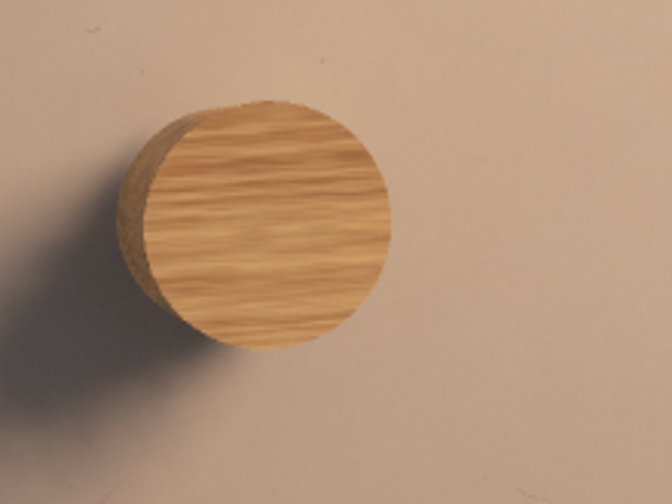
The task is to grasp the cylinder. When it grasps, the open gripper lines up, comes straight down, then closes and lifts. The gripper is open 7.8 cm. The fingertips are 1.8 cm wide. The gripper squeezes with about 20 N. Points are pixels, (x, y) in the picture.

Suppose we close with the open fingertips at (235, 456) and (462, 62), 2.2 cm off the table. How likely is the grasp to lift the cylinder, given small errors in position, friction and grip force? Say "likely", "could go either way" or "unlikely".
could go either way
